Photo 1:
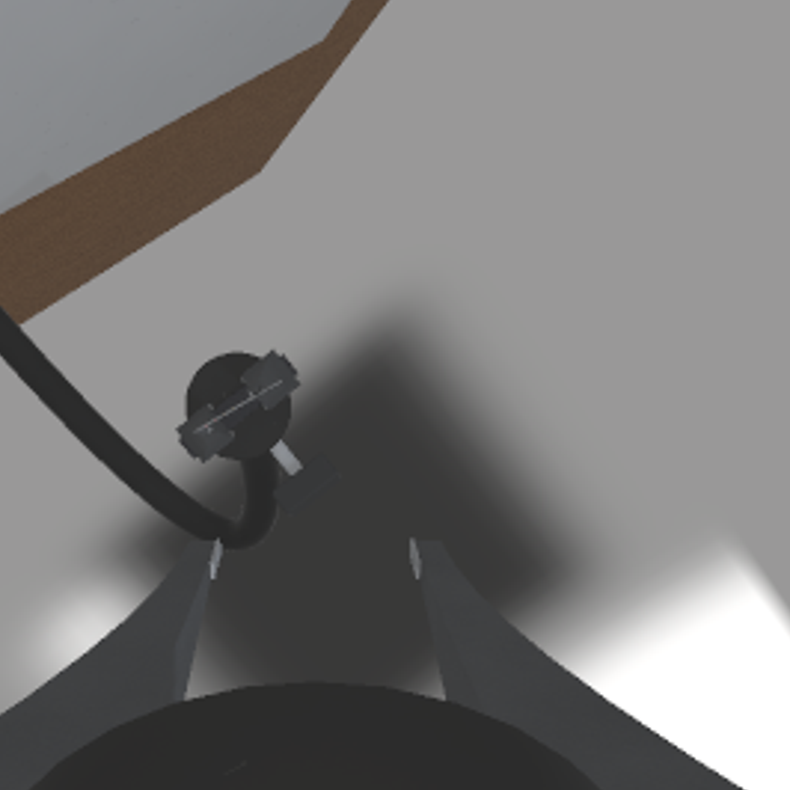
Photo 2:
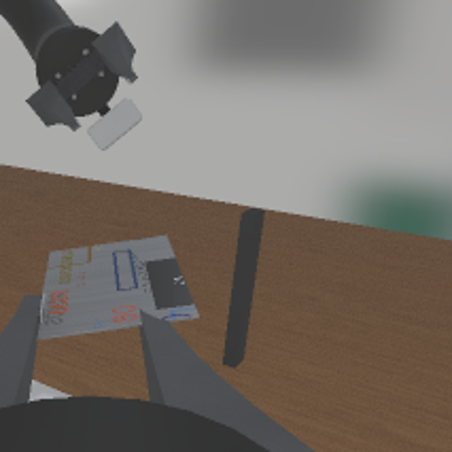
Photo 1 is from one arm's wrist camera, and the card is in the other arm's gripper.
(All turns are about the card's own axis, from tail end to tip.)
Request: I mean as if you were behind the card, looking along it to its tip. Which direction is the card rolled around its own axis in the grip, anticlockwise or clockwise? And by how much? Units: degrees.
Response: anticlockwise, 9°
